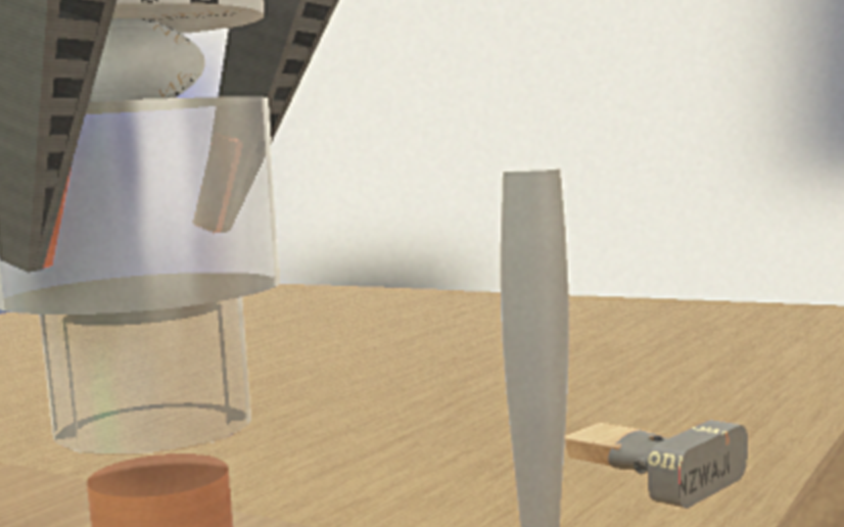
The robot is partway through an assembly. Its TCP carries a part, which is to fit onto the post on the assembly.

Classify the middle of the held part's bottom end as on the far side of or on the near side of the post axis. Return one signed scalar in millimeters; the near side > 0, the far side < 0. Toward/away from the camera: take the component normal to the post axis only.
0.0

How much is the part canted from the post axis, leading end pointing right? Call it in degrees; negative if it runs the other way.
0

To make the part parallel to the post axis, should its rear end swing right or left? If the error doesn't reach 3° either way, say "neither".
neither

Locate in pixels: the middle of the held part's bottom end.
(153, 426)

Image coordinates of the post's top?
(158, 473)

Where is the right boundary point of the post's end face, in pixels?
(228, 466)

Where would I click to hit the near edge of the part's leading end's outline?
(156, 453)

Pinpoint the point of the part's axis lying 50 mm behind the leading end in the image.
(127, 147)

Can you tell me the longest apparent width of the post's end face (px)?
143 px

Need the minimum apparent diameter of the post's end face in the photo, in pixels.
41 px

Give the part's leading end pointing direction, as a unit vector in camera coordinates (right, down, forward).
[0.06, 0.98, 0.19]

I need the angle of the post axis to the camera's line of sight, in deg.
73°

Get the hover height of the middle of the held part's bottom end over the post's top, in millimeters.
9.0 mm

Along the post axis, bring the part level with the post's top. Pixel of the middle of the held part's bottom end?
(158, 473)

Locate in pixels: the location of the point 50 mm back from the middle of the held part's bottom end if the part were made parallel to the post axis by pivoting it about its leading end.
(127, 147)
